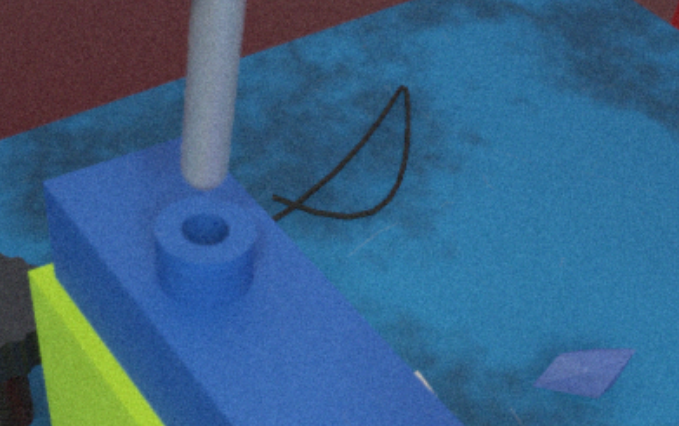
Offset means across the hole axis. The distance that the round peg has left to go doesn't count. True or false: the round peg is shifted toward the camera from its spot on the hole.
False

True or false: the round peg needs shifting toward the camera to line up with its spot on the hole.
True

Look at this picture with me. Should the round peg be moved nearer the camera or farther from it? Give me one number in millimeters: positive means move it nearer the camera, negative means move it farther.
+0.8 mm

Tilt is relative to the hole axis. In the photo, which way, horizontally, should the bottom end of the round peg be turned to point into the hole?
Right
